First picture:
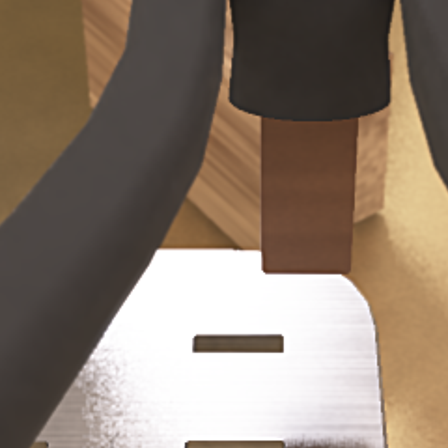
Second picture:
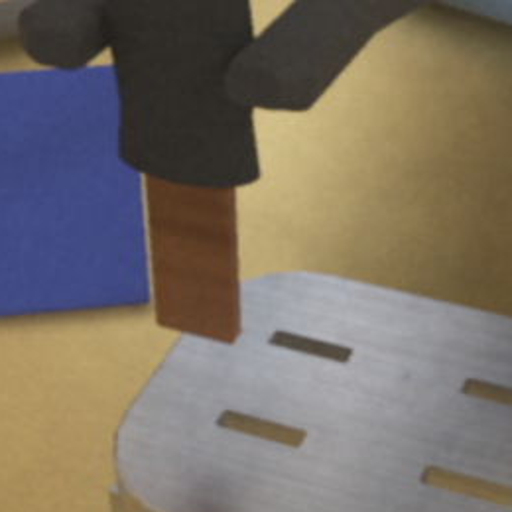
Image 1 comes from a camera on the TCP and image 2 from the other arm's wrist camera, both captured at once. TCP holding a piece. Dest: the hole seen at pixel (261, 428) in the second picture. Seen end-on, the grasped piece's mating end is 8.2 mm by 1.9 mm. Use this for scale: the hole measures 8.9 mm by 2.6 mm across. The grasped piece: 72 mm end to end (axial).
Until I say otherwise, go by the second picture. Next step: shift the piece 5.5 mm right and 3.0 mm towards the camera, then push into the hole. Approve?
Yes. It's already straight, so go ahead.
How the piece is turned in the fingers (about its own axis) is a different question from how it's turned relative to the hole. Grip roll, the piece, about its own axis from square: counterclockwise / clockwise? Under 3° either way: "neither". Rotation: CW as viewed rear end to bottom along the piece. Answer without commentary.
neither
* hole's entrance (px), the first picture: (238, 343)
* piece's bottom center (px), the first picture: (305, 267)
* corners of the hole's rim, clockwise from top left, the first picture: (192, 334), (284, 334), (284, 353), (191, 353)
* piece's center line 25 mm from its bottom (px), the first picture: (311, 37)
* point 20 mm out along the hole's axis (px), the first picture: (235, 180)
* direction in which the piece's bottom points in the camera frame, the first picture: [-0.02, 0.82, 0.57]
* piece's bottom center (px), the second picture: (198, 329)
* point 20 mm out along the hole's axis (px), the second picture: (255, 263)
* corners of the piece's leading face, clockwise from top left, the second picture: (166, 314), (240, 333), (232, 345), (157, 326)
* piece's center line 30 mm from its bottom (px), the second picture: (182, 54)
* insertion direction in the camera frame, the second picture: [0.02, 0.85, 0.52]
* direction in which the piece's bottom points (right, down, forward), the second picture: [0.02, 0.85, 0.52]
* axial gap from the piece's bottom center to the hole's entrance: 10.1 mm
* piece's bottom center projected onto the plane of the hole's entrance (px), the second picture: (203, 409)
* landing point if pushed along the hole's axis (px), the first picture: (304, 346)
